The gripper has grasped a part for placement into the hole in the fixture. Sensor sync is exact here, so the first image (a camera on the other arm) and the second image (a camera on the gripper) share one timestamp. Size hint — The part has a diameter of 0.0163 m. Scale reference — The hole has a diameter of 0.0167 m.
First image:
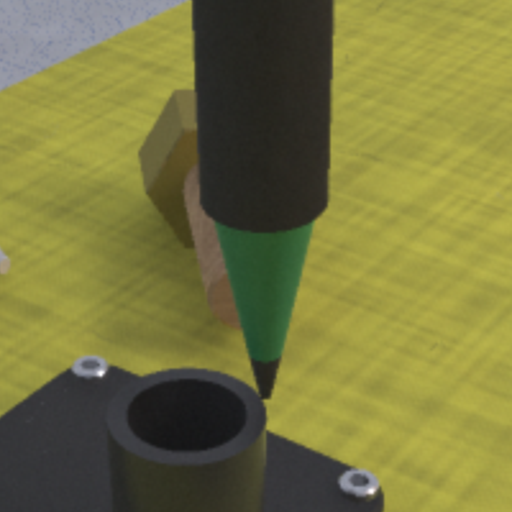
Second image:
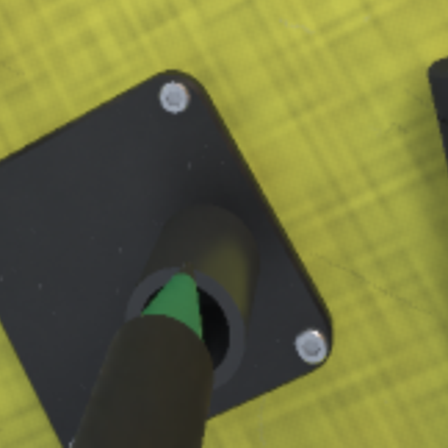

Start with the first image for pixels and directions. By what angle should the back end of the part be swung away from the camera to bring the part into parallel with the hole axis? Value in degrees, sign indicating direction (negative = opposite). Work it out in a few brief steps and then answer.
Leading end at [265, 396]
50 mm back along its center line: [263, 64]
If it were straight, that would be at [275, 57]
The difference has a component of 6.5 px nearer to the camera
At about 3.44 px/mm, that's 6.5 / 3.44 = 1.9 mm
Its back end leans asin(1.9 / 50) = 2° that way, so its leading end points further from the camera
Answer: +2

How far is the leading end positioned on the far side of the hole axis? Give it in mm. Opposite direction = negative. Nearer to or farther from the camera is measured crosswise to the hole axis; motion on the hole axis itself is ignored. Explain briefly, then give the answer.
The first image: leading end at [265, 396], hole at [187, 414]
The second image: leading end at [188, 265], hole at [184, 330]
Let g be the gap along the axis, d the offset away from the first image's camera, and s the offset to the right in the first image
s ≈ 10.9 mm
In the first image it looks 2.4 mm out along the axis: 0.79 g + 0.61 d - 0.02 s = 2.4
In the second image it looks -2.7 mm across the axis (right is positive): -0.99 d + 0.12 s = -2.7
Solving: g = 0.2 mm, d = 4.0 mm
Answer: +4.0
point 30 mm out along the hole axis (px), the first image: [183, 223]
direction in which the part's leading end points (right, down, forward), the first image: [-0.02, 0.76, 0.65]
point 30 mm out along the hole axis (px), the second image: [152, 429]
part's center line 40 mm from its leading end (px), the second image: [150, 401]
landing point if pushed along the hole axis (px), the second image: [189, 265]
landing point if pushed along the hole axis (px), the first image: [265, 397]

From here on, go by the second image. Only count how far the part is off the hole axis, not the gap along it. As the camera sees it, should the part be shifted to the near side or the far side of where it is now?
the far side

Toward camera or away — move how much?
11.3 mm away from the camera.
